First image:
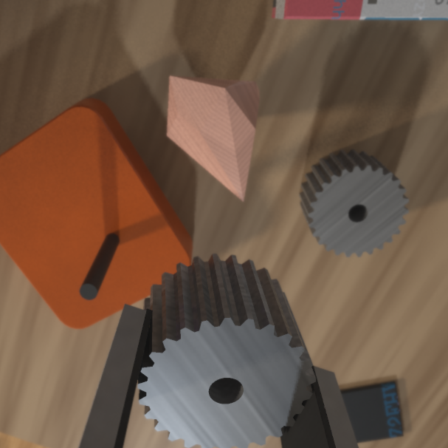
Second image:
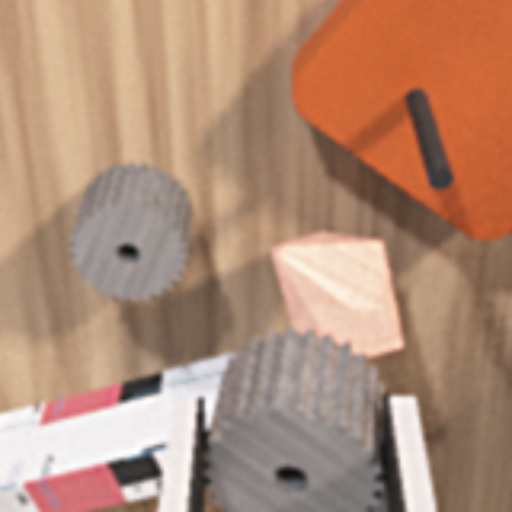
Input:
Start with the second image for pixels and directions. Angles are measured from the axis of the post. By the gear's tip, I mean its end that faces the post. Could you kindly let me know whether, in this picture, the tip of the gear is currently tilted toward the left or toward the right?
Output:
The tip is tilted toward the right.
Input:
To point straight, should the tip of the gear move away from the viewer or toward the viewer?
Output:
toward
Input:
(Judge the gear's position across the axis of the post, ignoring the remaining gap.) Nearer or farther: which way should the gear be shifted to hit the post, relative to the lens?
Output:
Nearer
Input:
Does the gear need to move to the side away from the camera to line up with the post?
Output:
No
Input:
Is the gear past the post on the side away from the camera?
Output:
Yes
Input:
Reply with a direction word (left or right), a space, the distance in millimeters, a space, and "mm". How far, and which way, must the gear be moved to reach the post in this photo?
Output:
right 30.8 mm
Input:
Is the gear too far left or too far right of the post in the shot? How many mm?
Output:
Left, 30.8 mm
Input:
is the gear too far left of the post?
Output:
yes
